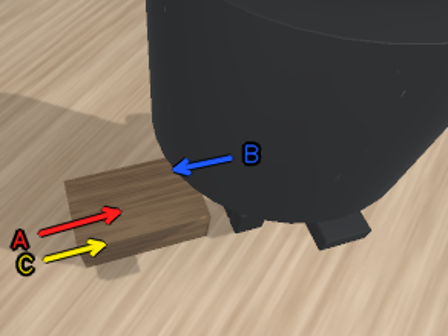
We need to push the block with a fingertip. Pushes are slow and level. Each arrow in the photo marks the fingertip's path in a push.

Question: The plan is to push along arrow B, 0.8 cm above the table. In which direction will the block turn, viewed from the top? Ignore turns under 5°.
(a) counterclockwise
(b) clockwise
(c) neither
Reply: a
